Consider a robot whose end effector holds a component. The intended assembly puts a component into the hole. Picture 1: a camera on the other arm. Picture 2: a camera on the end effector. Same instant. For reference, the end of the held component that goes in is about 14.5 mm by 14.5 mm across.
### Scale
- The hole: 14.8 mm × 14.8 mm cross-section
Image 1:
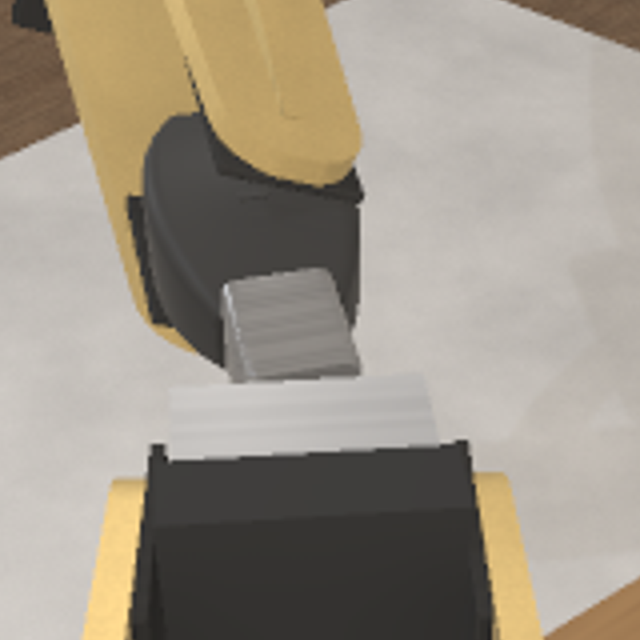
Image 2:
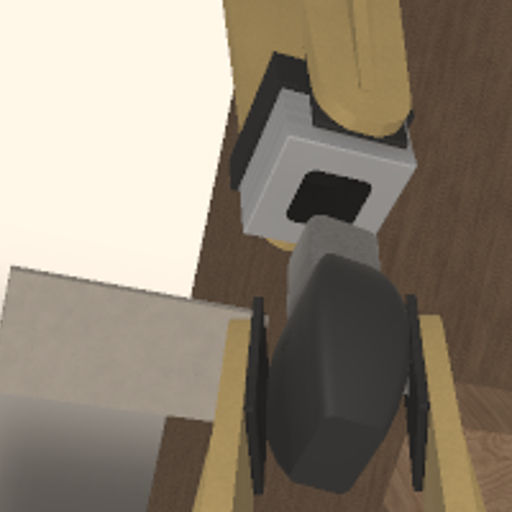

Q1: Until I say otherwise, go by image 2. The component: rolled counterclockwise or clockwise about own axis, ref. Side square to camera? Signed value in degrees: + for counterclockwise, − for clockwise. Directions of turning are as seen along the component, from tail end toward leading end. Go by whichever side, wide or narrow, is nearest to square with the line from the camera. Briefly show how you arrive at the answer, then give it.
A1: Across its leading end, its midline runs from [300, 238] to [364, 260]
Square to the camera, that would run from [297, 250] to [367, 249]
So it's rolled about 24° clockwise
Answer: -24

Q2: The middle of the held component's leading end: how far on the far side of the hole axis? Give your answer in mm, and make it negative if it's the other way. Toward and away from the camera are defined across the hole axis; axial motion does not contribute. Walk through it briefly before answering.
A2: Image 2: leading end at [332, 249], hole at [328, 201]
Image 1: leading end at [304, 410], hole at [299, 474]
Let g be the gap along the axis, d the offset away from image 2's camera, and s the offset to the right in image 2
s ≈ -0.7 mm
In image 2 it looks 9.4 mm out along the axis: 0.7 g + 0.71 d = 9.4
In image 1 it looks 7.6 mm out along the axis: 0.65 g - 0.41 d - 0.64 s = 7.6
Solving: g = 11.9 mm, d = 1.5 mm
Answer: 1.5

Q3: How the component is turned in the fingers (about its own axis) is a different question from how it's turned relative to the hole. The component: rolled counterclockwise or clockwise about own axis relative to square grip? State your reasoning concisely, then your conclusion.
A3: Across its leading end, its midline runs from [300, 238] to [364, 260]
Square in the fingers, that would run from [297, 250] to [367, 249]
So it's rolled about 24° clockwise
Answer: Clockwise

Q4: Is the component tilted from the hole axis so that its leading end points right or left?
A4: Right

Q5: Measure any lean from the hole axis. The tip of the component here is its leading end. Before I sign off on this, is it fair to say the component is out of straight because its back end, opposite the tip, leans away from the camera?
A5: No

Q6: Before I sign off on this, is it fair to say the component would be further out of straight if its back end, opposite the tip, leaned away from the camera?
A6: No
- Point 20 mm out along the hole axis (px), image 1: [287, 371]
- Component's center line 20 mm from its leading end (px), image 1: [271, 298]
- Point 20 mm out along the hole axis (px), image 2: [340, 275]
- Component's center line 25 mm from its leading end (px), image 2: [334, 333]
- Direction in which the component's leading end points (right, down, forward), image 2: [-0.04, -0.66, 0.75]
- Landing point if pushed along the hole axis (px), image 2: [326, 207]
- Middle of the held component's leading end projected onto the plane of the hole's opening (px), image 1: [312, 474]
